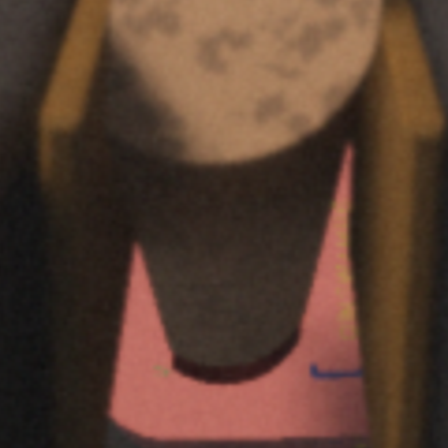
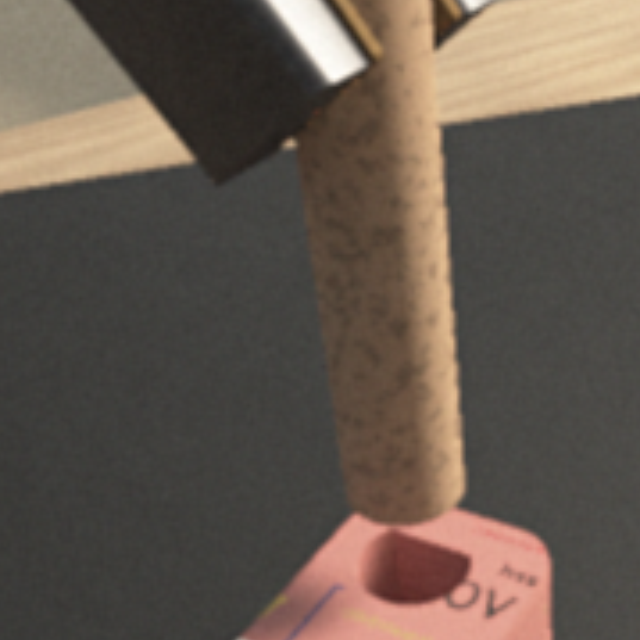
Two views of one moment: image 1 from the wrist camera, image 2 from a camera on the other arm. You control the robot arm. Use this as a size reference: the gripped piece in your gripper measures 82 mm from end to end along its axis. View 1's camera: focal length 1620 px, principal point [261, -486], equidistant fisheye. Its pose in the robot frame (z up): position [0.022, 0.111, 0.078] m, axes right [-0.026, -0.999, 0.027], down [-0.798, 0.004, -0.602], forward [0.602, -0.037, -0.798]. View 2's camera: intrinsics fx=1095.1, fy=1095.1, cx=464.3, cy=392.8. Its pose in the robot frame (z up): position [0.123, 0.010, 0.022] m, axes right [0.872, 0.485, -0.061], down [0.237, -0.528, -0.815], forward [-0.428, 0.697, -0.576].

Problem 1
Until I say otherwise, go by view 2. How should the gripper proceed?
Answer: Turn the gripped piece 2° counterclockwise, as seen from its back end. Then guide it straight in.
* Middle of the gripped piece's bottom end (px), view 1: [221, 280]
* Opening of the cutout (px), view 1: [222, 303]
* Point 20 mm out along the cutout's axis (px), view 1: [224, 270]
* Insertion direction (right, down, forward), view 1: [-0.03, 0.60, 0.80]
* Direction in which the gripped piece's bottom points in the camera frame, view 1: [-0.01, 0.60, 0.80]
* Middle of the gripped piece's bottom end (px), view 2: [405, 488]
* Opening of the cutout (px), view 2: [414, 563]
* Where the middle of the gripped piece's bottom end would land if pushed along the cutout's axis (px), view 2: [413, 562]
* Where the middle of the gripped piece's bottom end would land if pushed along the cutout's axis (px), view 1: [221, 304]

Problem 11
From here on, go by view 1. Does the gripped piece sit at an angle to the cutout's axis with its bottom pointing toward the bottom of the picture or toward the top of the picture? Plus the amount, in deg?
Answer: 0°
